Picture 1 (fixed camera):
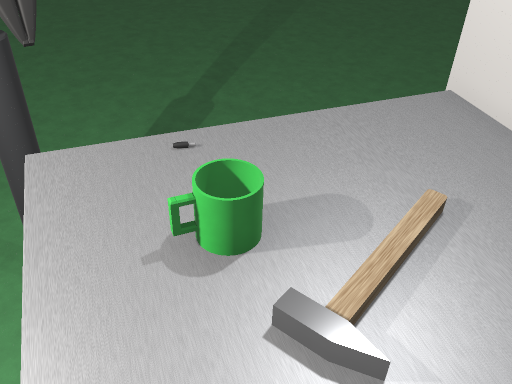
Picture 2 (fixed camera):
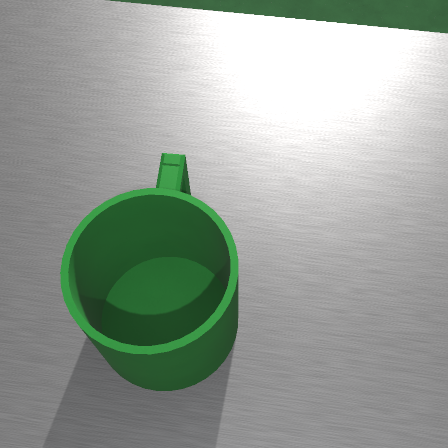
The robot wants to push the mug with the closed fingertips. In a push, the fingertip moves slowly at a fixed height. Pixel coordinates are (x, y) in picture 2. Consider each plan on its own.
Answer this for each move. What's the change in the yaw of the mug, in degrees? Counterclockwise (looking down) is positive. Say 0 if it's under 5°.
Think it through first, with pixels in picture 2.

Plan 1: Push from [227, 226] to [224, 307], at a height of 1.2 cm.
Center of mass: [162, 288]
Looking along the push, its line passes 3.1 cm left of the center of mass.
Pushing on the left turns it clockwise.
Answer: -23

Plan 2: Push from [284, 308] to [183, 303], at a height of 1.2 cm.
Center of mass: [162, 288]
The line of the push goes through the center of mass.
That leaves almost no lever to turn it.
Answer: 0

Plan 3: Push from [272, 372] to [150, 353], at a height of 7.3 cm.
Center of mass: [162, 288]
Looking along the push, its line passes 4.2 cm left of the center of mass.
Pushing on the left turns it clockwise.
Answer: -19
